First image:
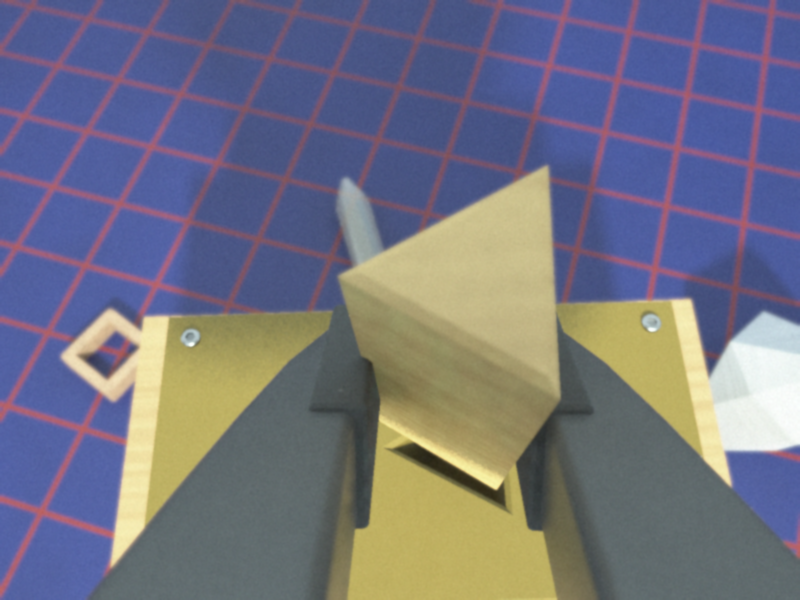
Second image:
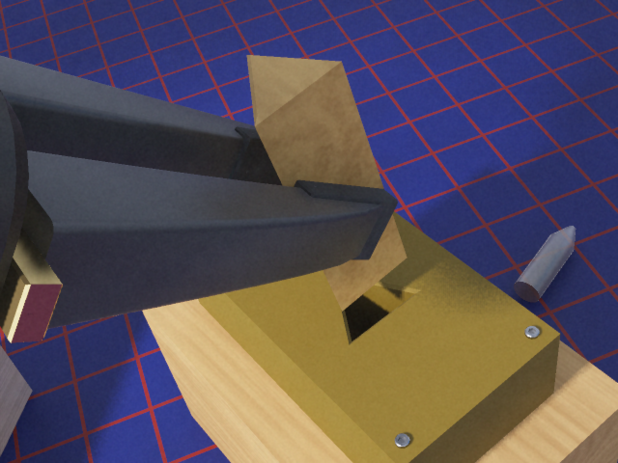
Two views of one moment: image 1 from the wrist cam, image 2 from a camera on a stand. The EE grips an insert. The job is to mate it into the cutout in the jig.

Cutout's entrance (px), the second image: [367, 301]
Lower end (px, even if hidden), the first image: [456, 422]
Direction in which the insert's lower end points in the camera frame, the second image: [0.28, 0.59, 0.76]
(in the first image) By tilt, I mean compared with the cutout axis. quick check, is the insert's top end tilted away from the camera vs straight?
no
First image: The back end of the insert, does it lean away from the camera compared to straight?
No
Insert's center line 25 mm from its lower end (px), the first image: [461, 393]
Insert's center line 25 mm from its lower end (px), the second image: [339, 221]
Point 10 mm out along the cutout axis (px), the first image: [467, 427]
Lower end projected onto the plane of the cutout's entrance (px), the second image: [364, 296]
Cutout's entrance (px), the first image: [464, 444]
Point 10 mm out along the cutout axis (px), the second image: [364, 280]
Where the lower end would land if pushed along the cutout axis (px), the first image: [453, 442]
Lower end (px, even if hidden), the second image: [360, 272]
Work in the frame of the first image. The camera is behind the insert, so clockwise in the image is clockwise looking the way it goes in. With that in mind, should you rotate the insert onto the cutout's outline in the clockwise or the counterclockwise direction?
Rotate it in the counterclockwise direction.
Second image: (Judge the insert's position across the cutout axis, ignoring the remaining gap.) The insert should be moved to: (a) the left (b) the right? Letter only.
b
